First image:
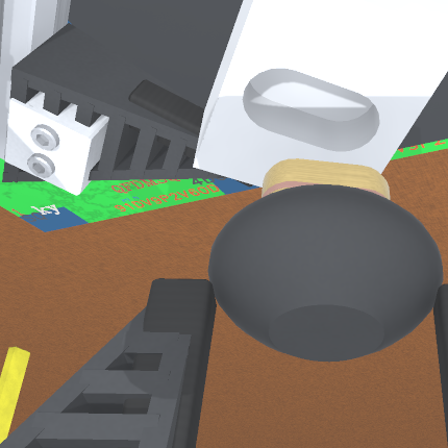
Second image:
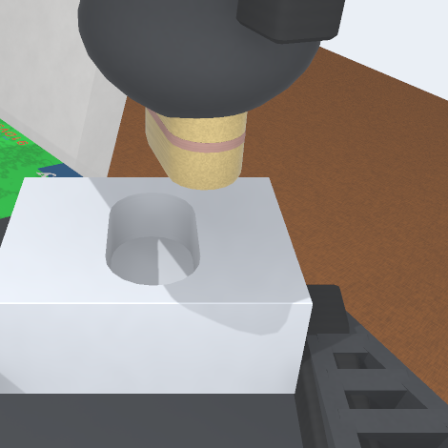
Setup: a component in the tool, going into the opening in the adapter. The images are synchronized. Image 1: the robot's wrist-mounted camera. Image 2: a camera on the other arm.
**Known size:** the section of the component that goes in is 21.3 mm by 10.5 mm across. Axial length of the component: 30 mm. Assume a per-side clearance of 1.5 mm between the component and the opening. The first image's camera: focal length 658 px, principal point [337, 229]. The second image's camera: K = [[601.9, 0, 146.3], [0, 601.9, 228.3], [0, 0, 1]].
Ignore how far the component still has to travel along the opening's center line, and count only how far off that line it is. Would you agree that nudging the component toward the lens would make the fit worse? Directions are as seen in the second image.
No
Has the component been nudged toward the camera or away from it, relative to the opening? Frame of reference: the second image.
Away from it
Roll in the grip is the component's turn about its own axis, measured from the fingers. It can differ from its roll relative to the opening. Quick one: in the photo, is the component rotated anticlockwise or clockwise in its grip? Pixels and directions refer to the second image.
It's rotated clockwise in its grip.
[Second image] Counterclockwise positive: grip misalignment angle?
-7°
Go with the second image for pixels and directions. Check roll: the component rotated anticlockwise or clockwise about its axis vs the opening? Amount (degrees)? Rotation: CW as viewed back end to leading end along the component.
Anticlockwise, 15 degrees
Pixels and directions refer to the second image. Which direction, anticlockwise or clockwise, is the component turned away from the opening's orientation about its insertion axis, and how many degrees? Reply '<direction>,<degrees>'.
anticlockwise,15
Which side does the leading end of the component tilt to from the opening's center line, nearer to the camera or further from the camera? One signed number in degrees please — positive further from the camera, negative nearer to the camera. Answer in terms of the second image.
0
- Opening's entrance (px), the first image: [312, 112]
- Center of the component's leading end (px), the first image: [326, 183]
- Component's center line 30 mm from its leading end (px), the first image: [326, 332]
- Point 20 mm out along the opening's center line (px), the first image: [310, 193]
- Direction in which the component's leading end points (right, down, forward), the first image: [-0.01, -0.73, 0.68]
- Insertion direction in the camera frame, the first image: [-0.01, -0.73, 0.68]
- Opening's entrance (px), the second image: [152, 233]
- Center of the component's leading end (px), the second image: [190, 155]
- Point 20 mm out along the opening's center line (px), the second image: [153, 107]
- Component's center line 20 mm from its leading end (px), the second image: [197, 15]
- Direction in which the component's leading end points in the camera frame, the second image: [0.00, 0.83, 0.56]
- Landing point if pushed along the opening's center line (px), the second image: [188, 215]
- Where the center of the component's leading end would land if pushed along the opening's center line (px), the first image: [326, 144]
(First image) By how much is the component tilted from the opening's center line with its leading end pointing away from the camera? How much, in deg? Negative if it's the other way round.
0
